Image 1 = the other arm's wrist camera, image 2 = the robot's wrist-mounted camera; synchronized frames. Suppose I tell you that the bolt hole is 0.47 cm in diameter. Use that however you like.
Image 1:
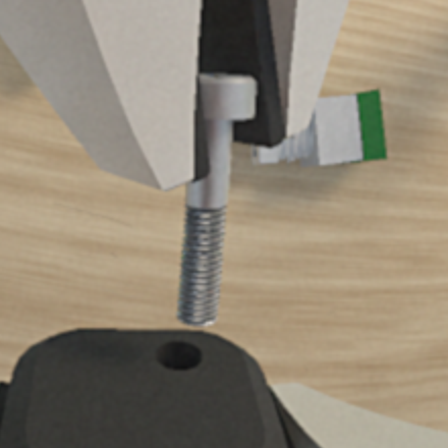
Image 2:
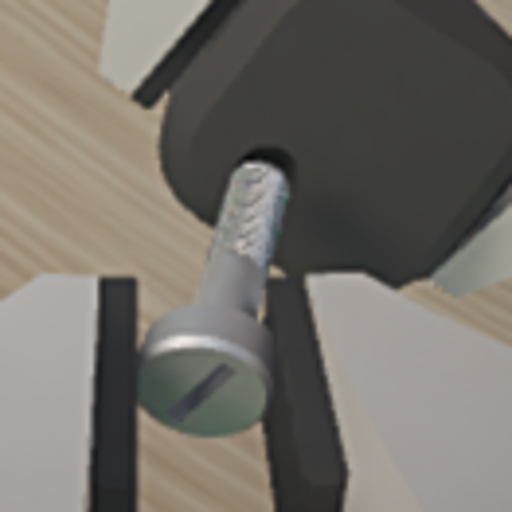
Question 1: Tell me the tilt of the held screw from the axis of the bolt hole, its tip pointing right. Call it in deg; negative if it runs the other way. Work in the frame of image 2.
8
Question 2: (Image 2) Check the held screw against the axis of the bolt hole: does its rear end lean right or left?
left
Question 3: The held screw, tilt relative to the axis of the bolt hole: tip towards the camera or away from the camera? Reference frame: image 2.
towards
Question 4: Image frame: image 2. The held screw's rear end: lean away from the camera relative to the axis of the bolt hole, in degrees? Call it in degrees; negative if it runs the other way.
10
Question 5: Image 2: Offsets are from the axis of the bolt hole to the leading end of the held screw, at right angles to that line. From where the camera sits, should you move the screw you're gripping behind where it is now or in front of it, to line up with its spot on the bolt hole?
Behind
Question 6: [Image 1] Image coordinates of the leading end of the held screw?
(196, 318)
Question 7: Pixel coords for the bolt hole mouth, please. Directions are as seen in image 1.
(178, 355)
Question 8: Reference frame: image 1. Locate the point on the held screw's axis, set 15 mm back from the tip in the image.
(208, 167)
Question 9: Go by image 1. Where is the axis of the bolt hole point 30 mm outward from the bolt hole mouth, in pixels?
(210, 68)
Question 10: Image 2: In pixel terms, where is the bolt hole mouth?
(266, 174)
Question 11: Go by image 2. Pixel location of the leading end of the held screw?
(259, 185)
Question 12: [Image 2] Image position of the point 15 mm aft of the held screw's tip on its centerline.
(225, 307)
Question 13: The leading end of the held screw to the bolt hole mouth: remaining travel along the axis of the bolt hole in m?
0.005 m
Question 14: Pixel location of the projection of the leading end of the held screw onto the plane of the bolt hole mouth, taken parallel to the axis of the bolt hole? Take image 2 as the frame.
(259, 161)
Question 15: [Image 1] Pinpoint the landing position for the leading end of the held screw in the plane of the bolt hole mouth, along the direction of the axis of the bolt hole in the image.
(190, 358)
